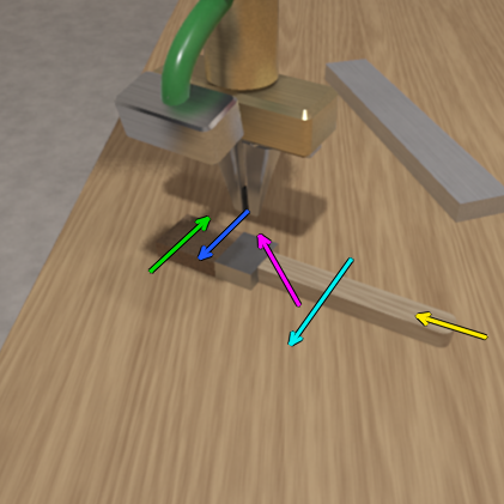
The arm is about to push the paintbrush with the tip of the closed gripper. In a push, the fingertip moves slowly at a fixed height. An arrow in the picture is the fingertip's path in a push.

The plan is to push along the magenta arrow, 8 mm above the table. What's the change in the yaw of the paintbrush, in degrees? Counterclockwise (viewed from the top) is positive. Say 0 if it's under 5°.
0
